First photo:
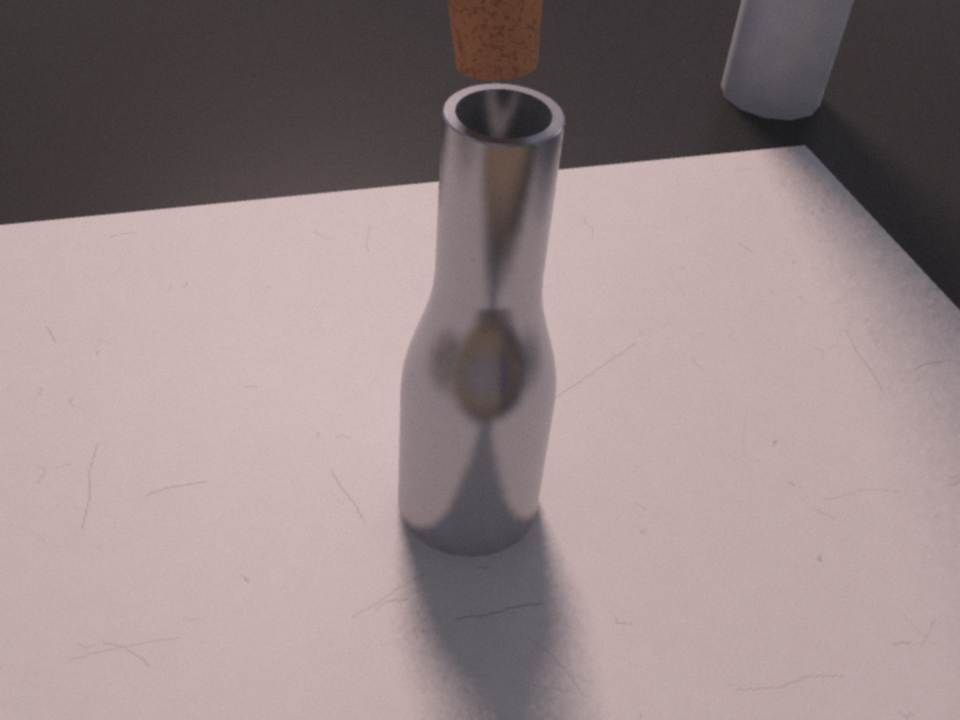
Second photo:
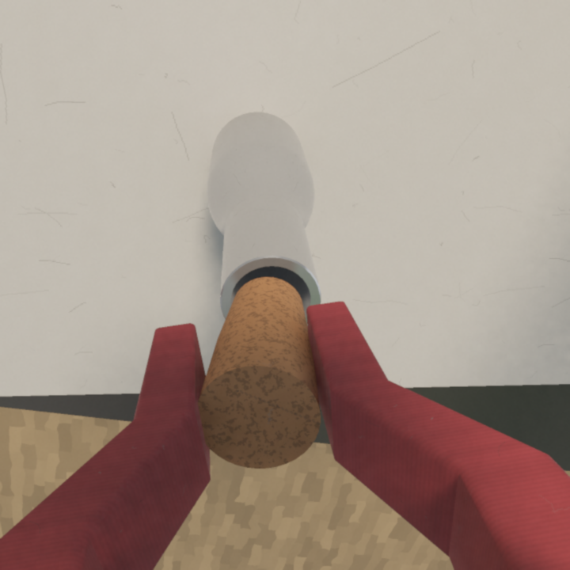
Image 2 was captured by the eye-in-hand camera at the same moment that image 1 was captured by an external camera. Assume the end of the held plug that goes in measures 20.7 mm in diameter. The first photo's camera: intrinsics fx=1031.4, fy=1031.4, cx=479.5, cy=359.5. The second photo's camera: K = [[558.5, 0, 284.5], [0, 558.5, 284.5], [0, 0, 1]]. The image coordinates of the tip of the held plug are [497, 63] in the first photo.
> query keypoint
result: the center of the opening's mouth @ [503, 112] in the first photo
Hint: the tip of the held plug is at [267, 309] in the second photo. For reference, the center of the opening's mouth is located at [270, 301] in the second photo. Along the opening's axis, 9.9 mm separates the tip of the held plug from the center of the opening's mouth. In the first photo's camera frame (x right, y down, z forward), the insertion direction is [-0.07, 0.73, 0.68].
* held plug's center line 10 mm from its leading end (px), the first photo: [495, 17]
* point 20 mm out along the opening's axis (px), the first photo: [512, 25]
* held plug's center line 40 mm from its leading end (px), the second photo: [259, 406]
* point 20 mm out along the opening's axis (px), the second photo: [275, 345]
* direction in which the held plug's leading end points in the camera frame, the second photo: [0.01, -0.40, 0.92]
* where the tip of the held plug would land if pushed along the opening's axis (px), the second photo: [266, 289]
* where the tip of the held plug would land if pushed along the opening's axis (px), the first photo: [493, 105]

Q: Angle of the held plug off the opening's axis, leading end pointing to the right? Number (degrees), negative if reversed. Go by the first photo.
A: 6

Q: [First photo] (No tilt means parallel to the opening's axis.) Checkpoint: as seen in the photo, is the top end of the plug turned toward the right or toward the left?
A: left

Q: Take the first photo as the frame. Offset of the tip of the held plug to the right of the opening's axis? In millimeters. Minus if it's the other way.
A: -2

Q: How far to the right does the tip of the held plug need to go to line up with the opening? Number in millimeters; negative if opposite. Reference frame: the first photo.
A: 2

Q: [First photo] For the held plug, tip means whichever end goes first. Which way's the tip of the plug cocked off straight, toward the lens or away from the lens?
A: Toward

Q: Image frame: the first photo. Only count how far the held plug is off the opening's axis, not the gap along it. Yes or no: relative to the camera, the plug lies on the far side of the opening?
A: Yes

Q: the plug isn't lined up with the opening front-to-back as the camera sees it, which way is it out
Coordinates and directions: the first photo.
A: back, away from the camera

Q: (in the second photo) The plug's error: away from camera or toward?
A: Toward the camera.

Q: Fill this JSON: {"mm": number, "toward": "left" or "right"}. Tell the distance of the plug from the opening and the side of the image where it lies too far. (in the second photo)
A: {"mm": 1, "toward": "left"}

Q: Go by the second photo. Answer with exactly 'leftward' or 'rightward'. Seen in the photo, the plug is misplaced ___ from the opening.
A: leftward
